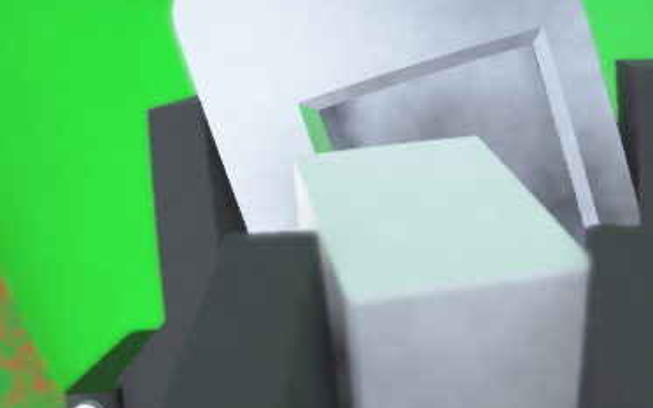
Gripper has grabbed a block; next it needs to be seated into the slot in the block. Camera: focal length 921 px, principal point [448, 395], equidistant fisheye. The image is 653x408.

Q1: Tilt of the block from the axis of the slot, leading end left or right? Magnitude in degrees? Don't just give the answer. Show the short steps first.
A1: Leading end at [388, 227]
20 mm back along its center line: [445, 332]
If it were straight, that would be at [357, 291]
The difference has a component of 85.3 px right
At about 13.06 px/mm, that's 85.3 / 13.06 = 6.5 mm
Its tail end leans asin(6.5 / 20) = 19° that way, so its leading end points left
Answer: left, 19°

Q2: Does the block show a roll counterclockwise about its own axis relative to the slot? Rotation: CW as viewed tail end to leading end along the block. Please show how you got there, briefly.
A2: Across its leading end, its midline runs from [305, 239] to [469, 217]
Matched to the slot, that would run from [310, 259] to [467, 197]
So it's rolled about 16° clockwise
Answer: no

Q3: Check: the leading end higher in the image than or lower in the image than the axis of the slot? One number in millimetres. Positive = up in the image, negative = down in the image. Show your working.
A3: Leading end at [388, 227], slot at [456, 183]
Gap along the axis ≈ 13.0 mm
Pushed straight in, it lands at [403, 199]
Its miss has a component of 16.3 px down in the image
Scale that way ≈ 8.97 px/mm
Offset = 16.3 / 8.97 = 1.8 mm
Answer: -1.8

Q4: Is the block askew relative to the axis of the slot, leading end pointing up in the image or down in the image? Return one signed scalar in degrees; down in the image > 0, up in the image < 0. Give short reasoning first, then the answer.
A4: Leading end at [388, 227]
20 mm back along its center line: [445, 332]
If it were straight, that would be at [357, 291]
The difference has a component of 46.2 px down in the image
At about 12.41 px/mm, that's 46.2 / 12.41 = 3.7 mm
Its tail end leans asin(3.7 / 20) = 11° that way, so its leading end points up in the image
Answer: -11

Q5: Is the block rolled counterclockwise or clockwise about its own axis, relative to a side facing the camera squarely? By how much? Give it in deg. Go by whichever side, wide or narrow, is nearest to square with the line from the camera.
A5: clockwise, 23°
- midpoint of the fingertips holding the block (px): [454, 336]
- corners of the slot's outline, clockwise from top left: [315, 111], [533, 44], [593, 257], [385, 314]
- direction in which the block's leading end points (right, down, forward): [-0.27, -0.56, 0.78]
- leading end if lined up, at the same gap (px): [449, 209]
